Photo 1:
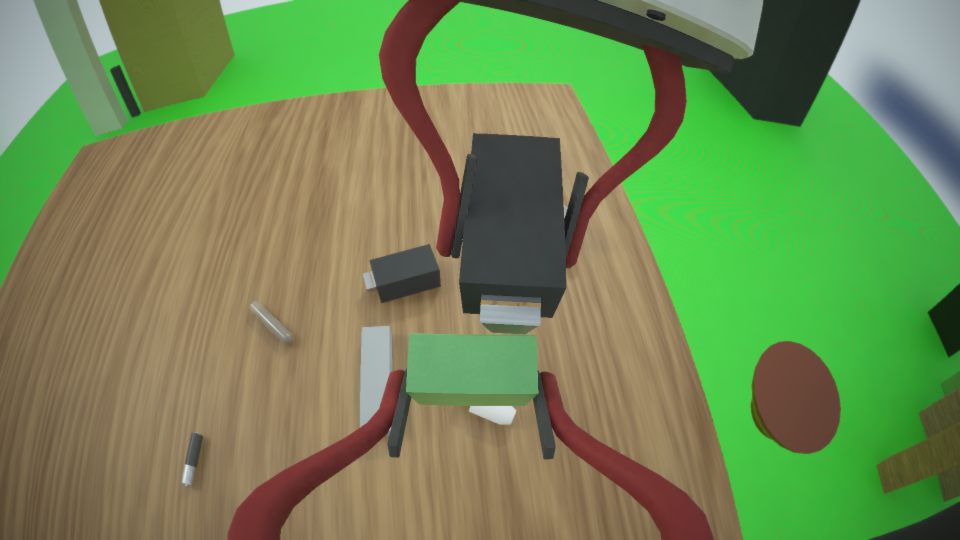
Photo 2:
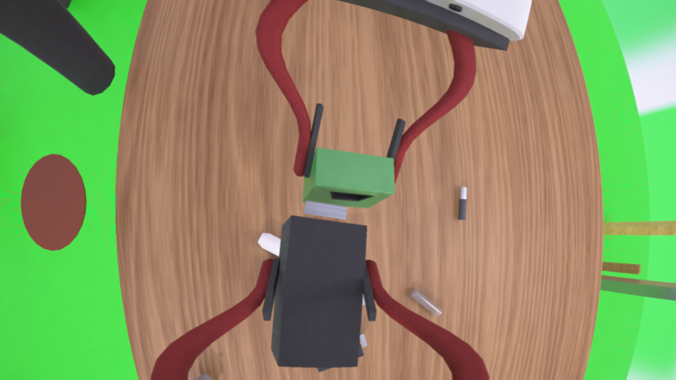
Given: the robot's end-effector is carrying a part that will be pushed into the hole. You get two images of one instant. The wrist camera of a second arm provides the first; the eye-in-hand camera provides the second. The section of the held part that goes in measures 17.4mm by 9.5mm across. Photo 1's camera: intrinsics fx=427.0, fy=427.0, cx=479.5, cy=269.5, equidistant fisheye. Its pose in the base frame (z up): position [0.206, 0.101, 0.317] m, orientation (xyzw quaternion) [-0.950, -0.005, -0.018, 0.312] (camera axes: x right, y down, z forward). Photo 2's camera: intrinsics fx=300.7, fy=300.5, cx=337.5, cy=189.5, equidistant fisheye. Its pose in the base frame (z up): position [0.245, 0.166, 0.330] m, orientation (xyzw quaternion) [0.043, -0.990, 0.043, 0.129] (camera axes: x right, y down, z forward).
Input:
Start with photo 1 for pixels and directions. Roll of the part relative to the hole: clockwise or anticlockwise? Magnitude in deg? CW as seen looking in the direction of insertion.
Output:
1° clockwise
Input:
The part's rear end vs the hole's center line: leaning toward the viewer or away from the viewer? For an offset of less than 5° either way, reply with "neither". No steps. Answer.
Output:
neither
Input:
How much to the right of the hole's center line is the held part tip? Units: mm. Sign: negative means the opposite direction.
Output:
11.2
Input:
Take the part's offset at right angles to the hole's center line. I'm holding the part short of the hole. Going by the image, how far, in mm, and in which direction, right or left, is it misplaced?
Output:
11.2 mm, right
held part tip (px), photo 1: (509, 329)
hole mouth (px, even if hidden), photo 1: (471, 344)
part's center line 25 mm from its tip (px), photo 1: (511, 253)
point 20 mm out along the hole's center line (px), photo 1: (472, 281)
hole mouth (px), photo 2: (348, 197)
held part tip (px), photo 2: (323, 205)
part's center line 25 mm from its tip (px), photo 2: (318, 265)
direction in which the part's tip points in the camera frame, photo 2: [0.07, -0.95, 0.30]
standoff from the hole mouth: 4.9 mm
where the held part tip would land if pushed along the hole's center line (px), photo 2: (323, 194)
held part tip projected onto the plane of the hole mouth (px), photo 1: (509, 345)
